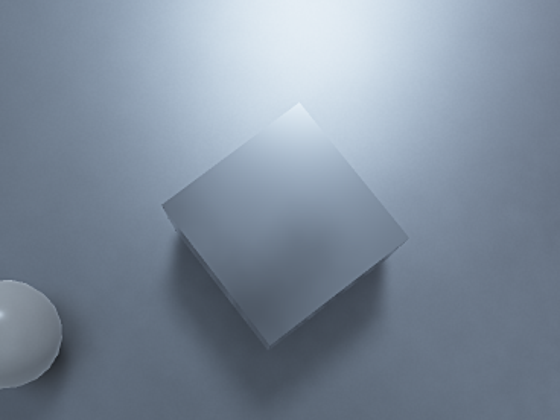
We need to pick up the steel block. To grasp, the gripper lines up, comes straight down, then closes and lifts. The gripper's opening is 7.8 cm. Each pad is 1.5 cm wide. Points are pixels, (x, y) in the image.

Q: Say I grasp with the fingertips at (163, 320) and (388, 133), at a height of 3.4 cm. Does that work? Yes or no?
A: No
